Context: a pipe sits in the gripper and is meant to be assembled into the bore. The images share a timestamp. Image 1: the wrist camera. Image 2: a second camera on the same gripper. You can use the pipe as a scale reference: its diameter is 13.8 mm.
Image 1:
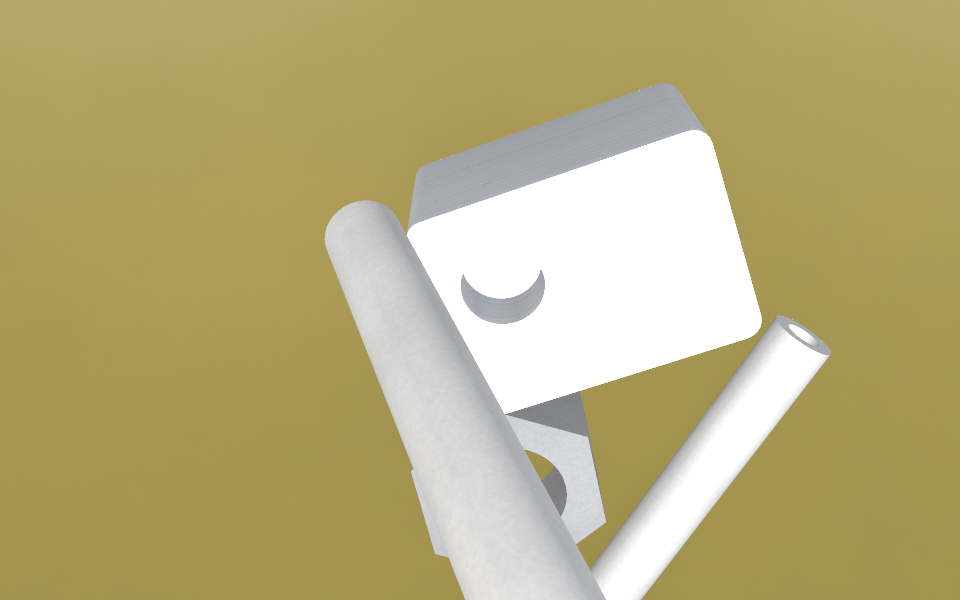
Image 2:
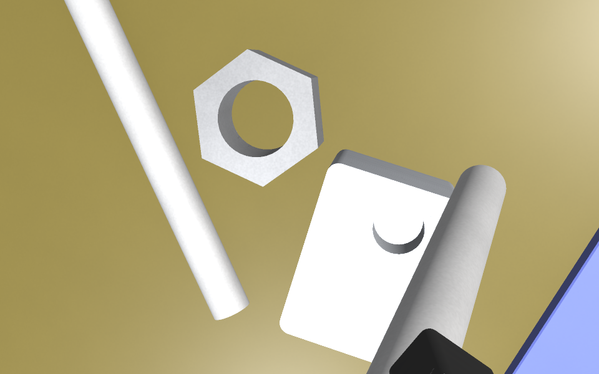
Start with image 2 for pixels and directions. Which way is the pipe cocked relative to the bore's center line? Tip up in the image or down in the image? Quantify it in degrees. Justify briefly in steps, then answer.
Tip at (481, 187)
50 mm back along its center line: (453, 261)
If it were straight, that would be at (509, 227)
The difference has a component of 38.2 px down in the image
At about 4.31 px/mm, that's 38.2 / 4.31 = 8.9 mm
Its tail end leans asin(8.9 / 50) = 10° that way, so its tip points up in the image
Final answer: up, 10°

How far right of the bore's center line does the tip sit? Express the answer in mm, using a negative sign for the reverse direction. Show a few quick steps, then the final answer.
Tip at (481, 187), bore at (398, 229)
Gap along the axis ≈ 2.2 mm
Pushed straight in, it lands at (480, 186)
Its miss has a component of 80.6 px right
Scale that way ≈ 3.42 px/mm
Offset = 80.6 / 3.42 = 23.6 mm
Final answer: 23.6

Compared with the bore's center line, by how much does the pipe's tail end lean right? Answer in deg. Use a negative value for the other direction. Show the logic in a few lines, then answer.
Tip at (481, 187)
50 mm back along its center line: (453, 261)
If it were straight, that would be at (509, 227)
The difference has a component of 52.5 px left
At about 4.56 px/mm, that's 52.5 / 4.56 = 11.5 mm
Its tail end leans asin(11.5 / 50) = 13° that way, so its tip points right
Final answer: -13

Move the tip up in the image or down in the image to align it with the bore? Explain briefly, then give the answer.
Tip at (481, 187), bore at (398, 229)
Gap along the axis ≈ 2.2 mm
Pushed straight in, it lands at (480, 186)
Its miss has a component of 45.2 px up in the image
Scale that way ≈ 3.29 px/mm
Offset = 45.2 / 3.29 = 13.7 mm
Final answer: down

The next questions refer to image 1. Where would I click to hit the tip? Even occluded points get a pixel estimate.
(363, 236)

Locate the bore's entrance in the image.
(502, 286)

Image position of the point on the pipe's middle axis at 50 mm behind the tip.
(433, 384)

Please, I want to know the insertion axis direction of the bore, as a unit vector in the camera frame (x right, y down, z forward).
[0.00, -0.41, 0.91]

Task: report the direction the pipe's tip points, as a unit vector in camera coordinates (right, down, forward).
[-0.28, -0.47, 0.84]

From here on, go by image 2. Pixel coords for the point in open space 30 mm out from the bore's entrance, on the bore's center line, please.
(399, 256)

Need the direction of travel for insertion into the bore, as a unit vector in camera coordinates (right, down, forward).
[0.13, -0.18, 0.98]

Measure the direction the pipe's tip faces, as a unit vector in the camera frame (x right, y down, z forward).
[0.35, -0.34, 0.87]

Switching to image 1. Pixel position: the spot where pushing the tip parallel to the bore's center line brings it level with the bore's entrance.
(364, 231)

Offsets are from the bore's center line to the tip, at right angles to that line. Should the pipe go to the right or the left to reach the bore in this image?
The right

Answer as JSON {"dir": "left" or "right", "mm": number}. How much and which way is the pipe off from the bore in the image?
{"dir": "left", "mm": 26.0}
